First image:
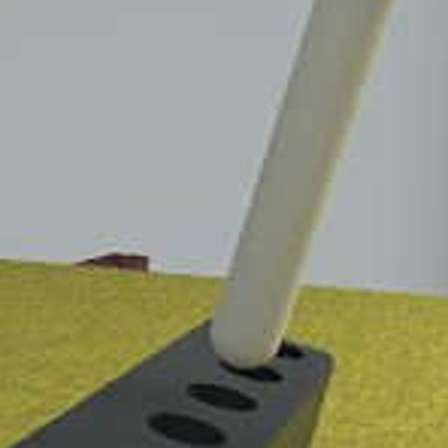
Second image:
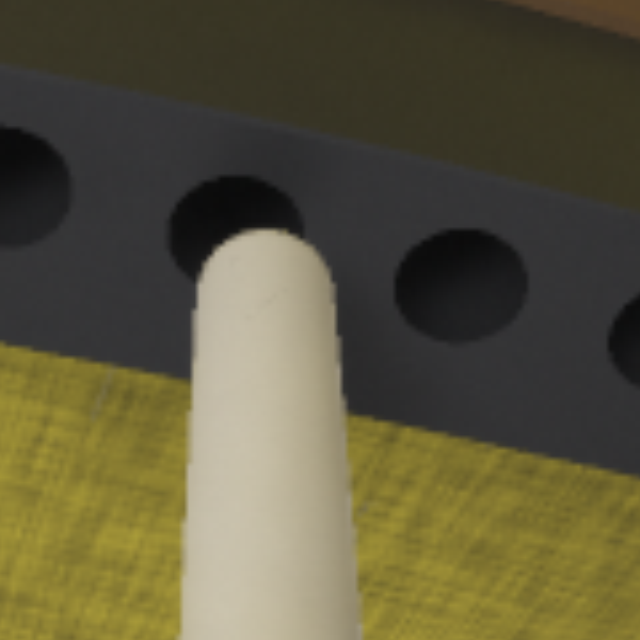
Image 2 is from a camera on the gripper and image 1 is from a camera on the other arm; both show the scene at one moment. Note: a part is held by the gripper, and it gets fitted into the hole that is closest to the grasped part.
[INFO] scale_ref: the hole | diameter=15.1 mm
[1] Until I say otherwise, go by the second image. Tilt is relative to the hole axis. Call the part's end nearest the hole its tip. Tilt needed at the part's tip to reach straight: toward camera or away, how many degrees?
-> Toward, 3.1°

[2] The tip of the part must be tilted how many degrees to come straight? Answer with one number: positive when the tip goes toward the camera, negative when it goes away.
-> +3.1°

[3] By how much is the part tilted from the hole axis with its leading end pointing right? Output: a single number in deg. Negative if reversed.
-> -0.5
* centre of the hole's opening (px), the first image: [222, 396]
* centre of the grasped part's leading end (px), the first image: [235, 365]
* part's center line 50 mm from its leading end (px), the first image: [316, 117]
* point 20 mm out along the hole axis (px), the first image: [246, 303]
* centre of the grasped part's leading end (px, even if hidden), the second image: [264, 266]
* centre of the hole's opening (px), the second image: [235, 236]
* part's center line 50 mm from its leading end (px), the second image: [269, 548]
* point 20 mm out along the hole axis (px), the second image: [232, 334]
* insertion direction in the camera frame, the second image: [-0.02, -0.68, 0.74]
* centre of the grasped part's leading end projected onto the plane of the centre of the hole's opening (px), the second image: [265, 229]
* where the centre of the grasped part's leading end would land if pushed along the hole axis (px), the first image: [225, 402]
